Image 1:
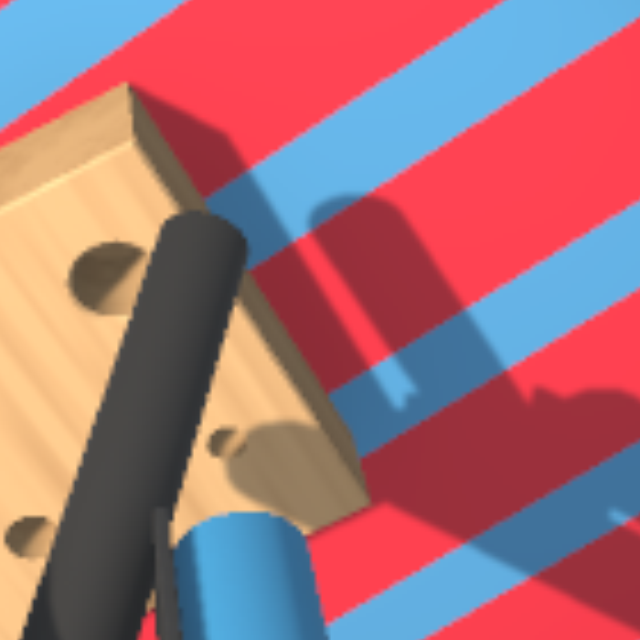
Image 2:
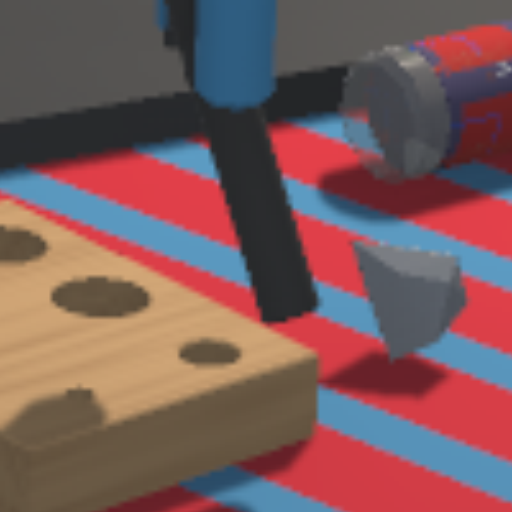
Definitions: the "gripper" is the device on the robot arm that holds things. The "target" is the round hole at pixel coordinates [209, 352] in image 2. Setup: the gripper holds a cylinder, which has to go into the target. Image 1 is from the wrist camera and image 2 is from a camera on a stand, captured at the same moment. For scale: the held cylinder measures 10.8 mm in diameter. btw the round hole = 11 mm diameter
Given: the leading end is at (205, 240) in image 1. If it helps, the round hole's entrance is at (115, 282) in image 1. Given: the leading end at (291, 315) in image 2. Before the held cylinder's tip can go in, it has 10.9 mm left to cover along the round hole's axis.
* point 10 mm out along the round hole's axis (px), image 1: (119, 327)
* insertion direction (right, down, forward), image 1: [-0.12, -0.50, 0.86]
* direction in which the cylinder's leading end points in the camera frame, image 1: [0.21, -0.70, 0.68]
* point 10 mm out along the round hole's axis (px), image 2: (211, 300)
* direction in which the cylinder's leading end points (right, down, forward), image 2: [0.29, 0.89, 0.36]
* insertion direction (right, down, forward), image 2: [-0.06, 0.81, 0.58]
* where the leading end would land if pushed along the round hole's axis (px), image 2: (288, 372)
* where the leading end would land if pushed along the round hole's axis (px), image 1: (196, 193)

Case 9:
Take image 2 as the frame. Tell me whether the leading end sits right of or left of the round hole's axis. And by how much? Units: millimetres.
right, 14 mm

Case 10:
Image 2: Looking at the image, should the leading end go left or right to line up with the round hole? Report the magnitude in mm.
left, 14 mm

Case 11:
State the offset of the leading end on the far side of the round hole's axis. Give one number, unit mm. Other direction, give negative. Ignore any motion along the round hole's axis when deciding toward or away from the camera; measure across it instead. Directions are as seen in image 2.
-7

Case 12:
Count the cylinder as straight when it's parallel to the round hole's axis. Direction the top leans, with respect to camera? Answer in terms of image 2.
Away from the camera.

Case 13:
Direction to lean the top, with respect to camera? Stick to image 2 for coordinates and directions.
Toward the camera.
